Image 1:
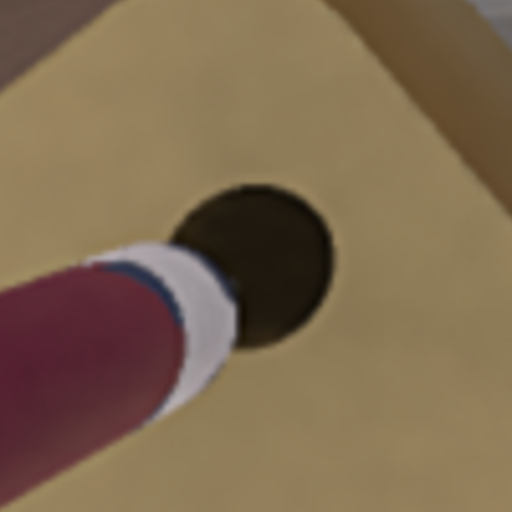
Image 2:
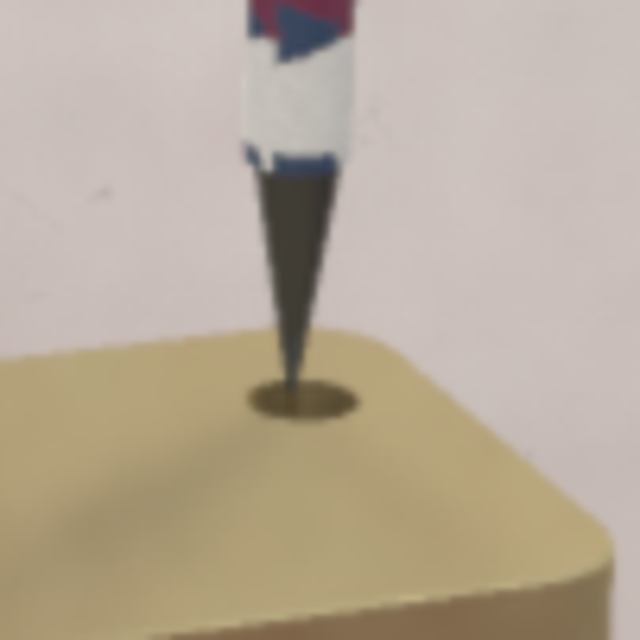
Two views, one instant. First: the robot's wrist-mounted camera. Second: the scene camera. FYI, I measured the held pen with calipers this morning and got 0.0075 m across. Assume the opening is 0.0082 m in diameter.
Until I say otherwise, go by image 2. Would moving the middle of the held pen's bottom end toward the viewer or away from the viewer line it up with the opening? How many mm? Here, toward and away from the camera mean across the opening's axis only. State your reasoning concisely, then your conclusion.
Image 2: leading end at (291, 389), opening at (302, 400)
Image 1: leading end at (231, 289), opening at (248, 267)
Let g be the gap along the axis, d the offset away from image 2's camera, and s the offset to the right in image 2
s ≈ -0.8 mm
In image 2 it looks 0.7 mm out along the axis: 0.94 g + 0.35 d = 0.7
In image 1 it looks 0.7 mm across the axis (down is positive): -0.99 d + 0.1 s = 0.7
Solving: g = 1.0 mm, d = -0.8 mm
Answer: away, 0.8 mm
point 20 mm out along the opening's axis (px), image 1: (149, 311)
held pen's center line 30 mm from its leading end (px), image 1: (65, 365)
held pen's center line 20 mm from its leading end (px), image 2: (298, 116)
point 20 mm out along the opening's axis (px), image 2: (309, 127)
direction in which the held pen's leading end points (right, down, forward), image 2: [-0.03, 0.87, 0.50]
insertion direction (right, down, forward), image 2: [-0.03, 0.87, 0.50]
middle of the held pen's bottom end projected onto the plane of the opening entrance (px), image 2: (291, 403)
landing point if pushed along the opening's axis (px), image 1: (236, 287)
